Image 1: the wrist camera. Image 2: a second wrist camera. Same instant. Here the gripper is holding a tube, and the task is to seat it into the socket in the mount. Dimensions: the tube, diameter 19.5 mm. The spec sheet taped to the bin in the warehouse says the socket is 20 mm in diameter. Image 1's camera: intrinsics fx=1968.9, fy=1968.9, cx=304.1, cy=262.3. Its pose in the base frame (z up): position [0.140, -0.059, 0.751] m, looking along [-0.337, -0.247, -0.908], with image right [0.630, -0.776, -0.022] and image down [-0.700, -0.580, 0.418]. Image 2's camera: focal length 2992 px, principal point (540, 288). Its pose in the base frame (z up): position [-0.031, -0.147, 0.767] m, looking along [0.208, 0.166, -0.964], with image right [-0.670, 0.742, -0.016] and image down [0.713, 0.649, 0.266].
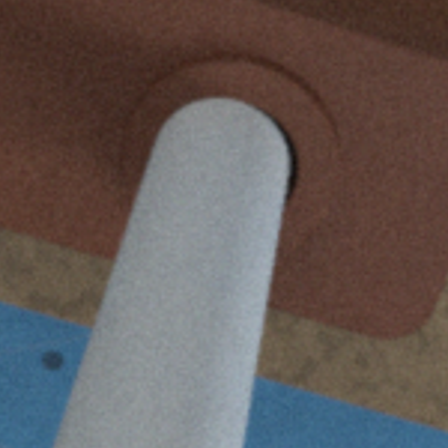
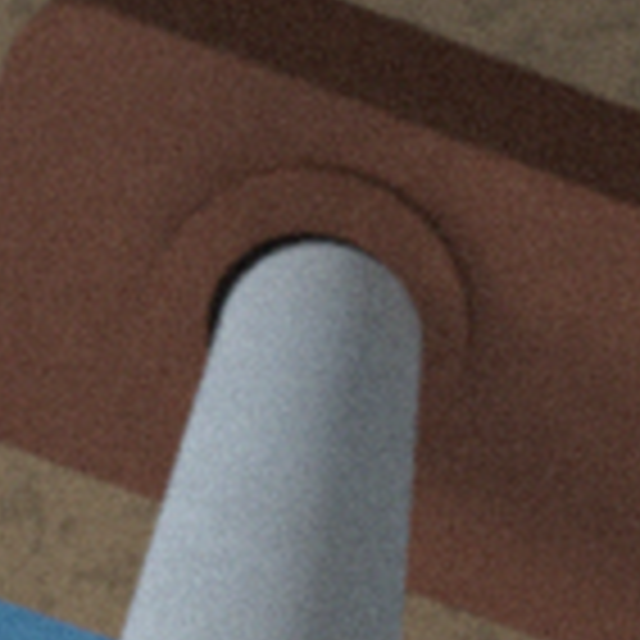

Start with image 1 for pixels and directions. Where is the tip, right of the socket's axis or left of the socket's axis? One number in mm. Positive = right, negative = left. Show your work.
Tip at (220, 162), socket at (229, 166)
Gap along the axis ≈ 0.5 mm
Pushed straight in, it lands at (221, 160)
Its miss has a component of 9.6 px left
Scale that way ≈ 6.95 px/mm
Offset = 9.6 / 6.95 = 1.4 mm
So: -1.4
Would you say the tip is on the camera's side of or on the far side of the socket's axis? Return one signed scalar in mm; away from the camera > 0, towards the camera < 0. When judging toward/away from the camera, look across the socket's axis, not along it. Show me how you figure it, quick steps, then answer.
Image 1: tip at (220, 162), socket at (229, 166)
Image 2: tip at (320, 342), socket at (308, 331)
Let g be the gap along the axis, d the offset away from image 1's camera, and s the offset to the right in image 1
s ≈ -1.4 mm
In image 1 it looks -0.4 mm out along the axis: 0.38 g + 0.93 d + 0.01 s = -0.4
In image 2 it looks 0.6 mm out along the axis: 0.29 g - 0.95 d + 0.1 s = 0.6
Solving: g = 0.5 mm, d = -0.6 mm
So: -0.6
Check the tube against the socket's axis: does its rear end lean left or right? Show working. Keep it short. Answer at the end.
Tip at (220, 162)
50 mm back along its center line: (181, 320)
If it were straight, that would be at (195, 316)
The difference has a component of 13.5 px left
At about 8.29 px/mm, that's 13.5 / 8.29 = 1.6 mm
Its rear end leans asin(1.6 / 50) = 2° that way, so its tip points right
So: left
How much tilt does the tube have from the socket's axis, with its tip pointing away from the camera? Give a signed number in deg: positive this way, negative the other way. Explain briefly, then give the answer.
If it were straight, the tube would be seen about 22° from end-on
It's seen about 23° from end-on
Its rear end leans 23 - 22 = 1° away from the camera, so its tip points towards the camera
So: -1
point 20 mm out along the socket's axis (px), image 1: (221, 222)
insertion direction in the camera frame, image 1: [0.02, -0.42, 0.91]
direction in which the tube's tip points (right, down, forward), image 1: [0.06, -0.43, 0.90]
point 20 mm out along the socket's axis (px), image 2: (288, 393)
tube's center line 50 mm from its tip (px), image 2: (288, 511)
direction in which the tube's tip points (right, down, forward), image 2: [-0.02, -0.25, 0.97]
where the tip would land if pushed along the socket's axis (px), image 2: (320, 341)
